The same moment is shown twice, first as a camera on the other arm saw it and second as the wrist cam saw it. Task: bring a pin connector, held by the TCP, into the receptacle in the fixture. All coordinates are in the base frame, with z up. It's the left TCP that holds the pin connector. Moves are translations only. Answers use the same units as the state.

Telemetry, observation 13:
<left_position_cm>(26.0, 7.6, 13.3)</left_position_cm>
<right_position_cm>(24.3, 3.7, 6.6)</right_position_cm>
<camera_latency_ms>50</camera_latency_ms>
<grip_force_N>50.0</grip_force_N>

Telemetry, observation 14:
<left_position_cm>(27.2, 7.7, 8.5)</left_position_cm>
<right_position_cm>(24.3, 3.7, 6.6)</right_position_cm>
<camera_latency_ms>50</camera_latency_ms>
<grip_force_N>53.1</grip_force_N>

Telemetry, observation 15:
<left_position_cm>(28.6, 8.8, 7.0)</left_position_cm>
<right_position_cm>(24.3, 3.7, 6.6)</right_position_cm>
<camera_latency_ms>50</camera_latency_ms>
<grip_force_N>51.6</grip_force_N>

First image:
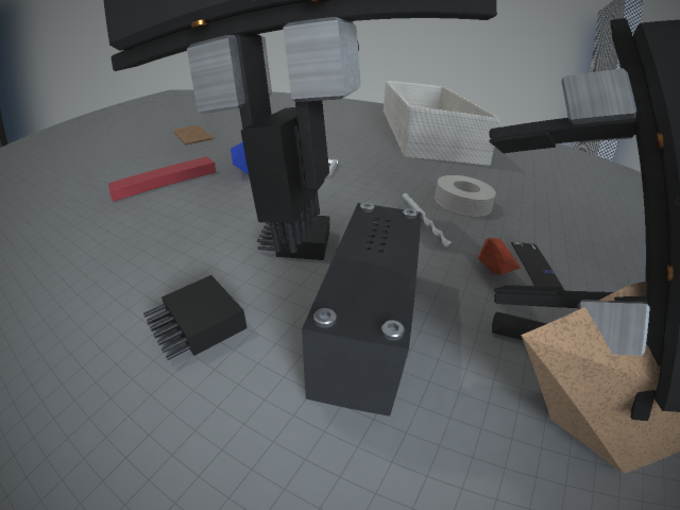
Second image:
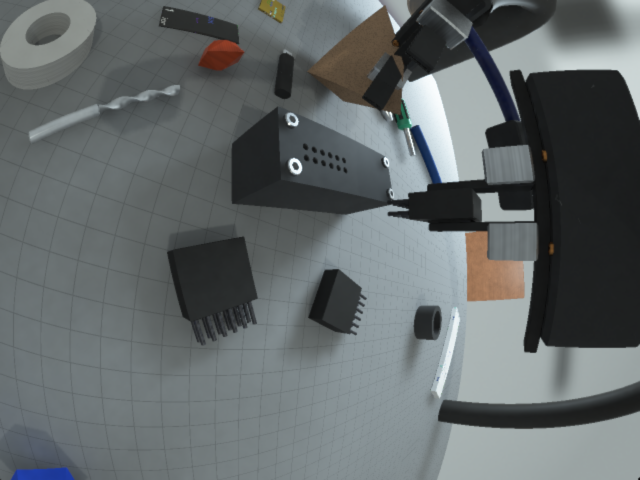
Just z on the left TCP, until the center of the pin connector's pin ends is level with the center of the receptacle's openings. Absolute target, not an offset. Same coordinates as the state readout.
(28.6, 8.8, 5.4)
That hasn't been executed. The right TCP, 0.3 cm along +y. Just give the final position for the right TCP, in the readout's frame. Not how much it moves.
(24.3, 4.0, 6.6)
